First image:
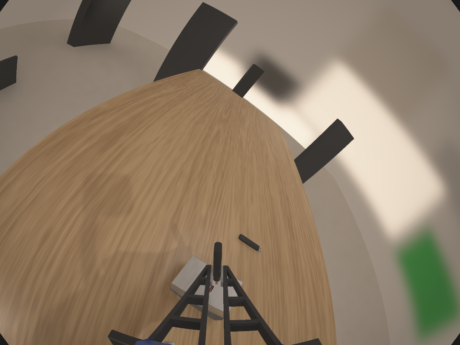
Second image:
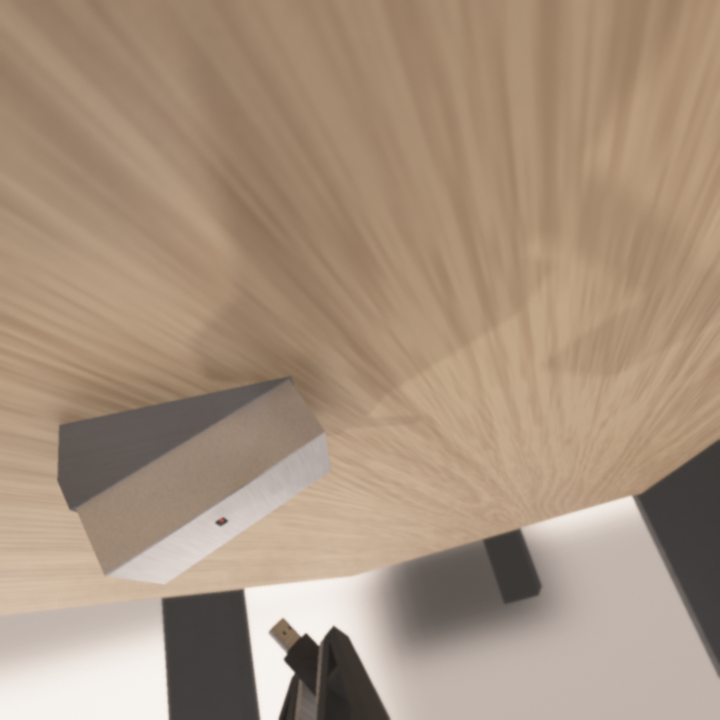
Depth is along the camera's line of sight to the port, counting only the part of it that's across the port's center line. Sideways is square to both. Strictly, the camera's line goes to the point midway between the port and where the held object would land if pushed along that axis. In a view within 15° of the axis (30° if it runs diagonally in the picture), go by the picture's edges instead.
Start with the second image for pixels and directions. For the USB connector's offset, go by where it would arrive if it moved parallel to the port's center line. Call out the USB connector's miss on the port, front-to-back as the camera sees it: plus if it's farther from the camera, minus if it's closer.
-4.0 mm
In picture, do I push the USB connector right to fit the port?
Yes
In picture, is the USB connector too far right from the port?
No
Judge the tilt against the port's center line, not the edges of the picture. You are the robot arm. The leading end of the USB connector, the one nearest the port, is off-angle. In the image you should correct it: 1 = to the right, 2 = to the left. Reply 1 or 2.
1
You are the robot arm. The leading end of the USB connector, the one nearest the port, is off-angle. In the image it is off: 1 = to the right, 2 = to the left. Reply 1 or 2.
2
